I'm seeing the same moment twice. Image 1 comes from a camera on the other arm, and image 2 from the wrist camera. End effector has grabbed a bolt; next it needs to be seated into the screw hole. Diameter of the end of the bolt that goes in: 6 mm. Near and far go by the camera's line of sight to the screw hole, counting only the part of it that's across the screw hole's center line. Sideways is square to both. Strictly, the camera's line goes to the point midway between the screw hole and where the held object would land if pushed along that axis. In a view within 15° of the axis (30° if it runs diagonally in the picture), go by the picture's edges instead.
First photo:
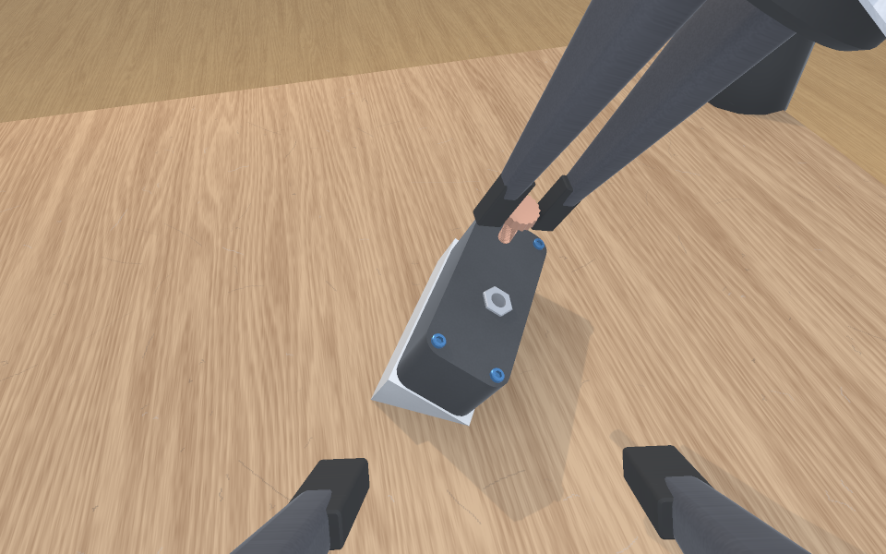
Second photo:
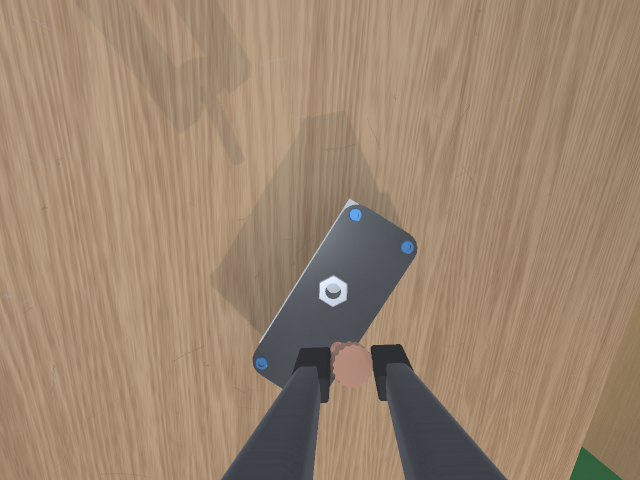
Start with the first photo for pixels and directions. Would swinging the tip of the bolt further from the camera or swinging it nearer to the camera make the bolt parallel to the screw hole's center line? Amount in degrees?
nearer, 15 degrees
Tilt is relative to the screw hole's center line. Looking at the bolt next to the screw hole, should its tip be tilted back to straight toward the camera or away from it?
Its tip should be tilted back toward the camera.
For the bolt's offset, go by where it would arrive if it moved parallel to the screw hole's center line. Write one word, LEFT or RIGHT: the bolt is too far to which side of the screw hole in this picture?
LEFT
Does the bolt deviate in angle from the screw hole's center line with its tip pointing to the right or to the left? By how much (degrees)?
right, 5 degrees
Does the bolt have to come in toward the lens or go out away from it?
in
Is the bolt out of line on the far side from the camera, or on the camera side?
On the far side from the camera, 11.4 mm.
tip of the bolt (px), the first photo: (504, 237)
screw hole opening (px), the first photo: (498, 300)
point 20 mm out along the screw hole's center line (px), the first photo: (523, 274)
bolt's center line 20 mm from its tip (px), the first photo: (520, 211)
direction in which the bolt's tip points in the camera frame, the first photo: [-0.21, 0.44, 0.87]
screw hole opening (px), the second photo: (333, 291)
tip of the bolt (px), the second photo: (337, 348)
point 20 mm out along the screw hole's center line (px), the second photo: (331, 302)
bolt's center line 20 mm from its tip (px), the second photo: (351, 364)
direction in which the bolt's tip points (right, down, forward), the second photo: [-0.19, 0.05, 0.98]
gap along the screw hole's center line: 18.1 mm
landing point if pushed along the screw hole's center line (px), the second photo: (338, 333)
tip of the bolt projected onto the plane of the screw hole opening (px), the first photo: (483, 261)
